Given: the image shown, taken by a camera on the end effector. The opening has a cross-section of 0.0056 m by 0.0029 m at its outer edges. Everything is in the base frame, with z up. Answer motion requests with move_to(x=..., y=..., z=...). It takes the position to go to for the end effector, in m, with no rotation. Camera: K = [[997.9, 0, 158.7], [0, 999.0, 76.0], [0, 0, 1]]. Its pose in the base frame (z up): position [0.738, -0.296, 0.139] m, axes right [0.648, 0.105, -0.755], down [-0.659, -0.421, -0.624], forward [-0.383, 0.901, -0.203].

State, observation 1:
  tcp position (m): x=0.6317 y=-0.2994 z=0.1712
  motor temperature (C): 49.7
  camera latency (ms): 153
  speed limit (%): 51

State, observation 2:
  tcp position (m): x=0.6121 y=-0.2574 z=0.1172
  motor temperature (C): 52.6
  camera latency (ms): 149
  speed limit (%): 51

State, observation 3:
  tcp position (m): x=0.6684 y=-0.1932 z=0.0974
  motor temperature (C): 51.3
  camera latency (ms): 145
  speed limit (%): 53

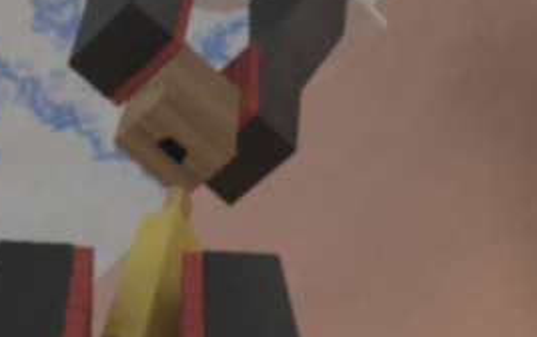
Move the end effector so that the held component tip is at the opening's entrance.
move_to(x=0.6670, y=-0.1796, z=0.0995)

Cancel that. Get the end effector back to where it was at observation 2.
move_to(x=0.6121, y=-0.2574, z=0.1172)

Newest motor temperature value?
51.3 C
